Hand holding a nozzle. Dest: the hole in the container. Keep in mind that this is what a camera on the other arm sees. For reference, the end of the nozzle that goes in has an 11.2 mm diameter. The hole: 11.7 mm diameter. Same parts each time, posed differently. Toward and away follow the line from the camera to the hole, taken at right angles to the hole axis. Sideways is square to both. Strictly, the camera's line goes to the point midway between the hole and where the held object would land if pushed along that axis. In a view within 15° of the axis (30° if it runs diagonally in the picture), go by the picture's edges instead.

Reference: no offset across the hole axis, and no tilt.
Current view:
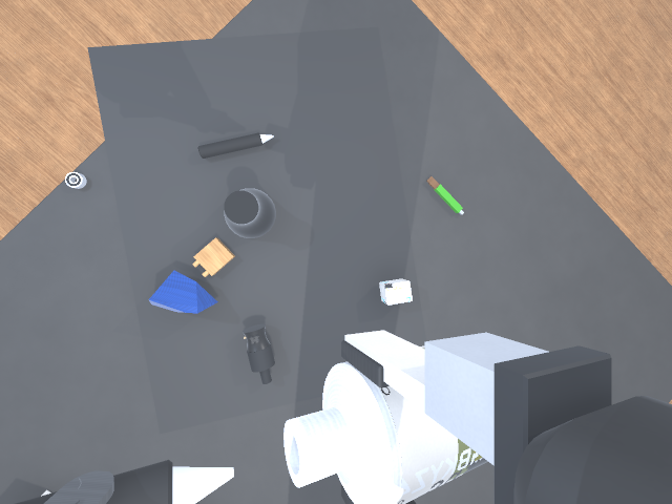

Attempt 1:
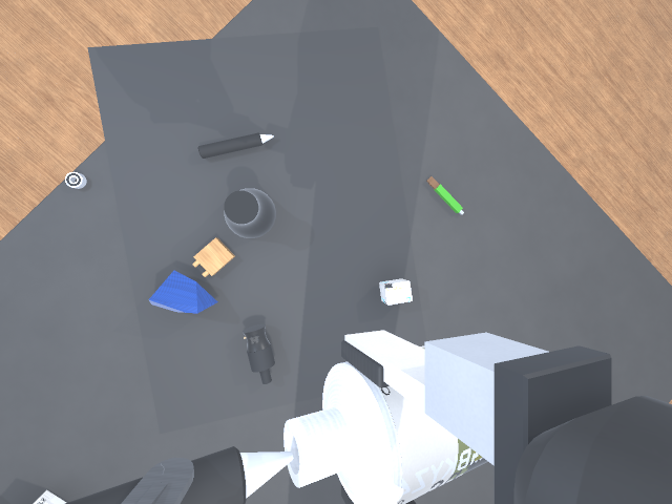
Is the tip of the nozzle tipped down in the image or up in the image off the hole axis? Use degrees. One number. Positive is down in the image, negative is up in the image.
-2.4
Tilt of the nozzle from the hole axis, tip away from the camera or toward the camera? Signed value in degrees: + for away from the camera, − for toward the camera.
0.9
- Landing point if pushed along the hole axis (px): [294, 454]
